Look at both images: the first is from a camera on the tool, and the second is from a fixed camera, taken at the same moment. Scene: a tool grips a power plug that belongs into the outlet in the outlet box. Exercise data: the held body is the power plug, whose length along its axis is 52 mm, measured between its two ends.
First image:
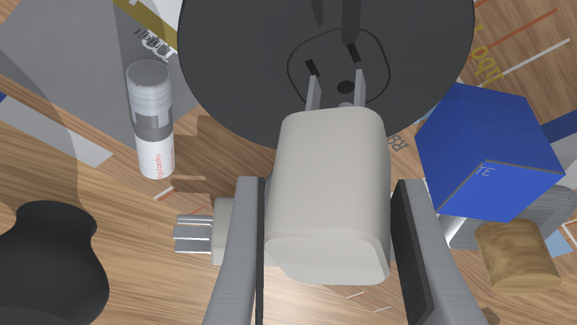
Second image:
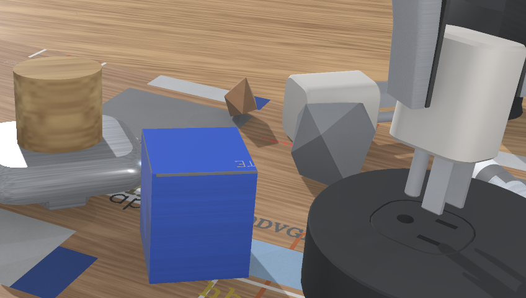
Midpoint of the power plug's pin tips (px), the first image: (342, 92)
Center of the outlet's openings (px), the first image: (339, 73)
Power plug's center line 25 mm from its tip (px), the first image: (335, 164)
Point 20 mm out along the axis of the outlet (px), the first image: (346, 122)
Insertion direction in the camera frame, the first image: [-0.03, -0.77, 0.63]
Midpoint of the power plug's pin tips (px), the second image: (427, 201)
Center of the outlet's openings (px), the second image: (422, 225)
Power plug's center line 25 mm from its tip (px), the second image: (448, 123)
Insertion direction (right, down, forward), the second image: [-0.08, 0.90, 0.43]
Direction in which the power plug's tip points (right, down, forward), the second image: [-0.18, 0.94, 0.29]
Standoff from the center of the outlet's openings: 9 mm
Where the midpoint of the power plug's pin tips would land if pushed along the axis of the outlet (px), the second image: (423, 226)
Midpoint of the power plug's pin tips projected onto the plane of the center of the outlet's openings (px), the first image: (339, 73)
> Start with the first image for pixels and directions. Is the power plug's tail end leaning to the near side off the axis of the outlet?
No
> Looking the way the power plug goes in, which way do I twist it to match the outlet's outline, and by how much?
Counterclockwise, 7°
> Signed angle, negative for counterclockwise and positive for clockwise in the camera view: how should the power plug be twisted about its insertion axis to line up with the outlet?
-7°
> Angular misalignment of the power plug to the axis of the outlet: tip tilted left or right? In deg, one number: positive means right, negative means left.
10
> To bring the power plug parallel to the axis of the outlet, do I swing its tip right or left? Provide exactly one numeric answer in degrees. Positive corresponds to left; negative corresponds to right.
10
